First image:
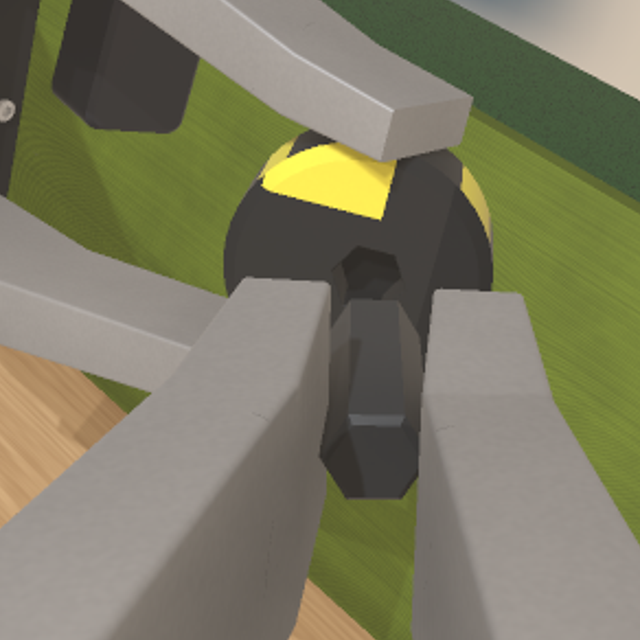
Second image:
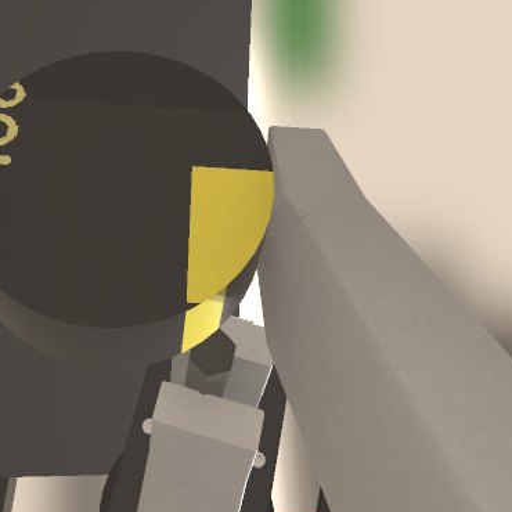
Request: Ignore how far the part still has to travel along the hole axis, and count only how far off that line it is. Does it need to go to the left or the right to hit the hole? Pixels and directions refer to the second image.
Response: left

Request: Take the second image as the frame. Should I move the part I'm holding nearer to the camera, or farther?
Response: I should move it nearer.

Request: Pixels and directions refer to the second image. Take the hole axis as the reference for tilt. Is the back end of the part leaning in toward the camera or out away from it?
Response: away

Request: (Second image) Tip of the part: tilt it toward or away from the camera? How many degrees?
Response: Away, 6°
